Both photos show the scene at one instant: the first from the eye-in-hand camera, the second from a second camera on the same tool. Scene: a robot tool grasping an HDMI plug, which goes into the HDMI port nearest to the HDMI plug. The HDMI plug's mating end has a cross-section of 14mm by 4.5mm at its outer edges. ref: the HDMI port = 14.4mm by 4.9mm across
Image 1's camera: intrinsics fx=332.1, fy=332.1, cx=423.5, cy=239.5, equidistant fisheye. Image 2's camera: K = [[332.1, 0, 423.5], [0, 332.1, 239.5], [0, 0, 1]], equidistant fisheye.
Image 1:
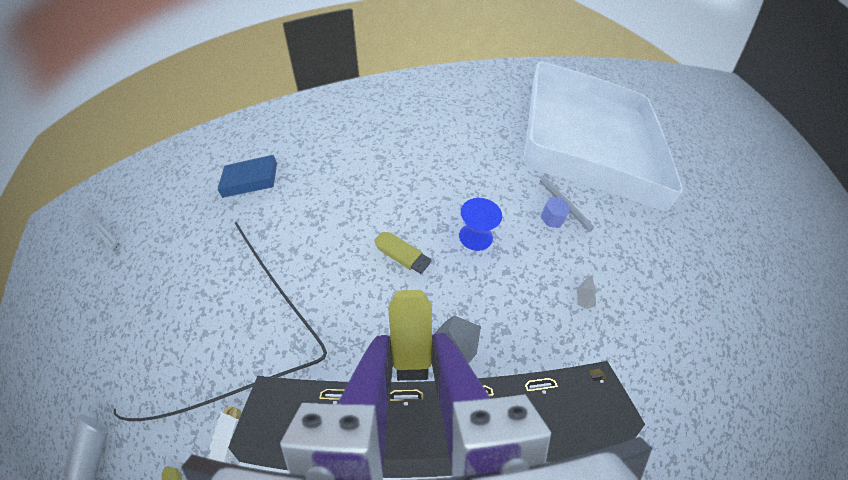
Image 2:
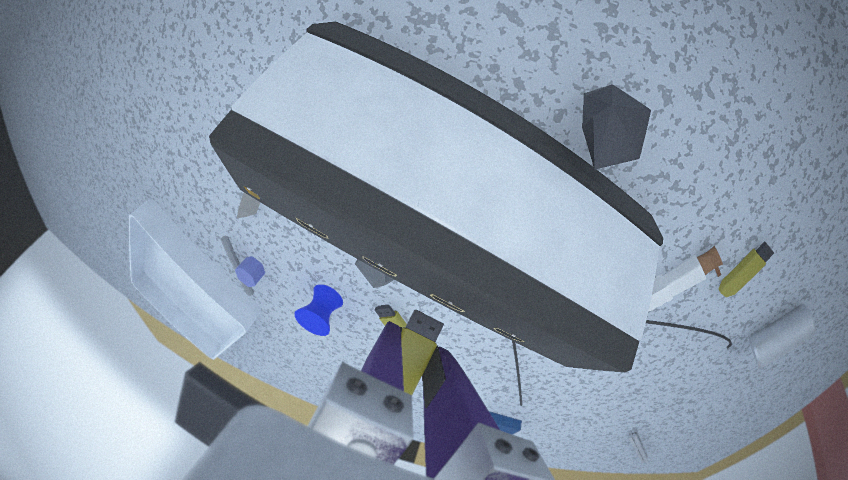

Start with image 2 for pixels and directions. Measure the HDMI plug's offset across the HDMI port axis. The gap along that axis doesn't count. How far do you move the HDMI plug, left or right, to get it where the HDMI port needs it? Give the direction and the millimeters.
4.4 mm right
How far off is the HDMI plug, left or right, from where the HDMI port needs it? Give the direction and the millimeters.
4.4 mm left
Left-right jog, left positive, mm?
-4.4 mm
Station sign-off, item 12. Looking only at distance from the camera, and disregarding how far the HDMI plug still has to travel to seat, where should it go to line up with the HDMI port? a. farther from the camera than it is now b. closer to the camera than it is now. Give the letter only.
b
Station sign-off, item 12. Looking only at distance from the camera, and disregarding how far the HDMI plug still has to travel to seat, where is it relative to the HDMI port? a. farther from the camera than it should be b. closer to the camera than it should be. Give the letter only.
a
